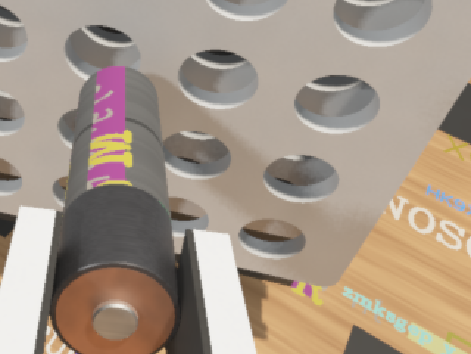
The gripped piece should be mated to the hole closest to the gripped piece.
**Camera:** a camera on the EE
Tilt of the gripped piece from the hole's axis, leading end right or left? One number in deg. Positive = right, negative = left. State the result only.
-5.4
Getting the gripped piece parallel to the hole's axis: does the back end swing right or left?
left
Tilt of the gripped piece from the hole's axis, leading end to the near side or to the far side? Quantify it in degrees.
far side, 19.5 degrees
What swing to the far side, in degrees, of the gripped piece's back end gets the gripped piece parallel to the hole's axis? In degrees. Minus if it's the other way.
19.5
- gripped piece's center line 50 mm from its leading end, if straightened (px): (67, 303)
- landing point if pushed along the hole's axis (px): (126, 70)
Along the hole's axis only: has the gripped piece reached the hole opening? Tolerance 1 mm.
no
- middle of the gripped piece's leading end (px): (118, 101)
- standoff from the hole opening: 10.9 mm
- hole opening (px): (102, 56)
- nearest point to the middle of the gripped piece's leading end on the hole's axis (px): (92, 87)
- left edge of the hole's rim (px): (64, 45)
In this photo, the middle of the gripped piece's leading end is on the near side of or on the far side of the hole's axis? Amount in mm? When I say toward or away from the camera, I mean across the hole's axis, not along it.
far side, 2.4 mm
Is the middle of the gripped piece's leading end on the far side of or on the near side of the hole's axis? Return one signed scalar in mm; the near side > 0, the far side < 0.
-2.4
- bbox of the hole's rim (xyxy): [64, 25, 141, 85]
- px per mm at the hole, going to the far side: 3.1
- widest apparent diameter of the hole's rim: 78 px
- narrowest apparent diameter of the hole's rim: 58 px
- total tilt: 20.2 degrees
